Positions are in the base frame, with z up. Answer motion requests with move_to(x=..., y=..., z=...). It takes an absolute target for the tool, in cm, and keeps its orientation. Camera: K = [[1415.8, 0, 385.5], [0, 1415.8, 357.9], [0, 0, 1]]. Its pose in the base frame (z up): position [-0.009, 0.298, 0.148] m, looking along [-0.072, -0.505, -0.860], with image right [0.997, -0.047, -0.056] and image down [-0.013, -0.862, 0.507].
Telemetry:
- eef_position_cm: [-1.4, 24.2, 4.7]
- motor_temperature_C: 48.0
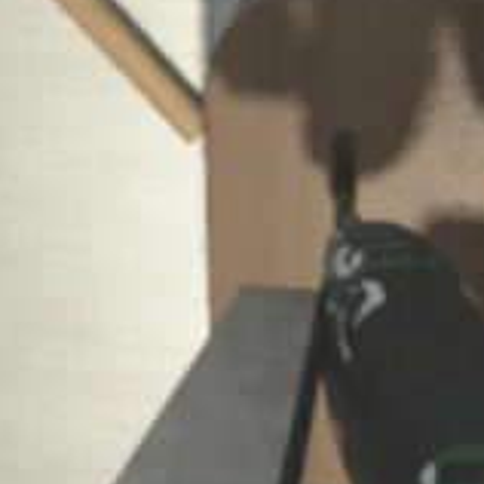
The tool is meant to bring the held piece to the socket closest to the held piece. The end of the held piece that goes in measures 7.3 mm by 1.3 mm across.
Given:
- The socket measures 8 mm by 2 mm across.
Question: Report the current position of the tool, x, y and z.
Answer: [-1.4, 24.2, 4.7]

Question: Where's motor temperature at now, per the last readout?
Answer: 48.0 C

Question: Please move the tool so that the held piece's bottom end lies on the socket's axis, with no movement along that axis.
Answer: move_to(x=-1.4, y=24.4, z=4.7)
